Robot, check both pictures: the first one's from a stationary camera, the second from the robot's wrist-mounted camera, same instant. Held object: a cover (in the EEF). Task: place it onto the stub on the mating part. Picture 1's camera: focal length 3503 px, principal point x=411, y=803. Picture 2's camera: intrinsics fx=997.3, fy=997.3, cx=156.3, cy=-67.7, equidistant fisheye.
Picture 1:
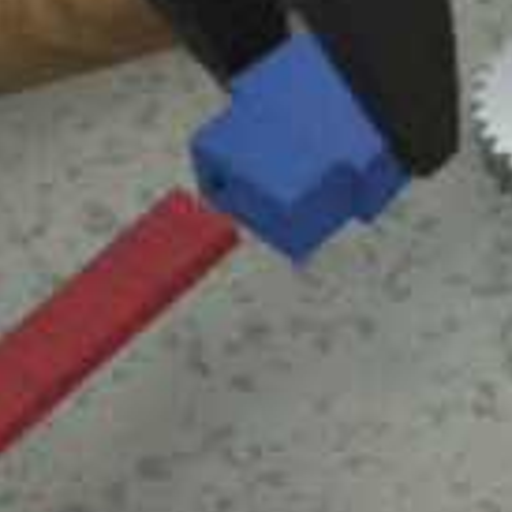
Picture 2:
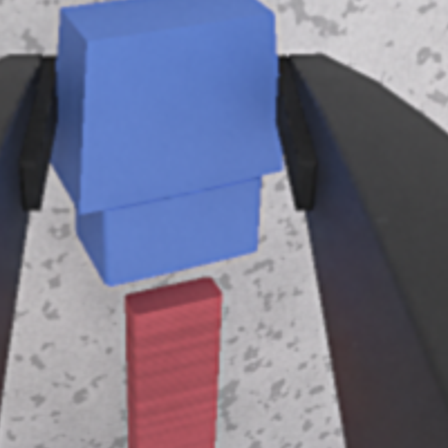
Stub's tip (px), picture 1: x=208, y=214
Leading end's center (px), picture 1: x=243, y=203
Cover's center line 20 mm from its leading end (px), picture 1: x=343, y=115
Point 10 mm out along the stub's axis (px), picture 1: x=260, y=169
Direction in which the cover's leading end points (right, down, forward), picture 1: [-0.68, 0.66, -0.32]
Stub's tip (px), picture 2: x=173, y=295
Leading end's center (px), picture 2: x=165, y=243
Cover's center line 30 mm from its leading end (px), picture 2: x=166, y=19
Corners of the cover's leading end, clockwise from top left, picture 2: x=73, y=232, x=217, y=201, x=260, y=252, x=106, y=289
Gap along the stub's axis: 6 mm
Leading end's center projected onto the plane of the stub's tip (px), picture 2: x=165, y=281
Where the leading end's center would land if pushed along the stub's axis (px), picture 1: x=212, y=229
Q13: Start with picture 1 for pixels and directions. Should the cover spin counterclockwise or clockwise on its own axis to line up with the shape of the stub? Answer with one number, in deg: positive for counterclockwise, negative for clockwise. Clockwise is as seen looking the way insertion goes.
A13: -1
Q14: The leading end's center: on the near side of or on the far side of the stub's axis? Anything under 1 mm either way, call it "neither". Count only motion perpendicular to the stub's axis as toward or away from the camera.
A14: Far side
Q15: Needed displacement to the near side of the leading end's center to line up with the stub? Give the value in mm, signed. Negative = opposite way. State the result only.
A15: 2
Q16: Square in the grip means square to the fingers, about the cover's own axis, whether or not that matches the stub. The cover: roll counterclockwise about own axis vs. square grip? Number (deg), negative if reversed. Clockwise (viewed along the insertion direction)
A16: 21
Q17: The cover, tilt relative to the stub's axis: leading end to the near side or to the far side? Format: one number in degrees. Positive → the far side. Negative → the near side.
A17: 0
